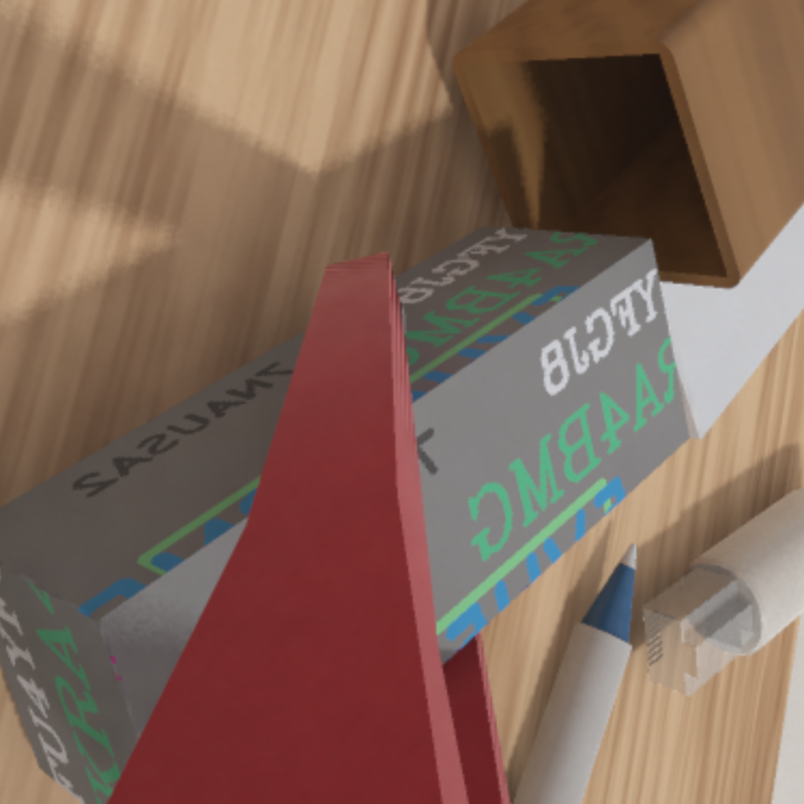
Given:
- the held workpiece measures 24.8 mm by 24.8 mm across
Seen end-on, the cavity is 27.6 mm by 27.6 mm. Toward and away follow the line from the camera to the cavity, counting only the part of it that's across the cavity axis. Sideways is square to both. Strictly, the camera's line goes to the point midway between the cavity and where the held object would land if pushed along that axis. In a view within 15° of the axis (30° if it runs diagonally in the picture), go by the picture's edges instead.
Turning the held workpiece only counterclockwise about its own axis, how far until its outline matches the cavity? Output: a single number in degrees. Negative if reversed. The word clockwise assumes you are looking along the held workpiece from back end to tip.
0.0
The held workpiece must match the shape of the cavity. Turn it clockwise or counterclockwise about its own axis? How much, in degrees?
0.0°
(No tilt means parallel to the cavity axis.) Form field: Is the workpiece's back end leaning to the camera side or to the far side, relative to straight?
The back end leans 6.5° to the camera side.
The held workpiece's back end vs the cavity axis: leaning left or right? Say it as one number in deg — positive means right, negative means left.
-8.4
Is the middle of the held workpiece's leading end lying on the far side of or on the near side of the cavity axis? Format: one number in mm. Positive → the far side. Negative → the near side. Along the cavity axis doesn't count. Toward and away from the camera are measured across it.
15.5
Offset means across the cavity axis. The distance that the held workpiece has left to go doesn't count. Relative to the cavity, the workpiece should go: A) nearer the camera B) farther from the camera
A
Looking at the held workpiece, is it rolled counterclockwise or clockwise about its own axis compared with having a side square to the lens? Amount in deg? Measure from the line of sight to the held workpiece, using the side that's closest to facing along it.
Clockwise, 33.9°
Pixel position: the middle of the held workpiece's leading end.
[583, 326]
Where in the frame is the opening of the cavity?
[589, 167]
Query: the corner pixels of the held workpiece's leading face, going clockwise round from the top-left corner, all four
[484, 225], [652, 237], [691, 437], [525, 401]
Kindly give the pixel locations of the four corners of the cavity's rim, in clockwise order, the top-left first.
[461, 64], [659, 53], [728, 277], [533, 258]
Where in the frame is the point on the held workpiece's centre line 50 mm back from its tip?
[271, 553]
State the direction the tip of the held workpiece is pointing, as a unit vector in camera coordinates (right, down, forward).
[0.69, -0.34, 0.64]
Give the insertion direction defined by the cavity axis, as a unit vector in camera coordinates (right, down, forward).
[0.63, -0.51, 0.58]
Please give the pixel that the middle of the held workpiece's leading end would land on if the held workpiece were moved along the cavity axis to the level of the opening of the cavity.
[606, 301]
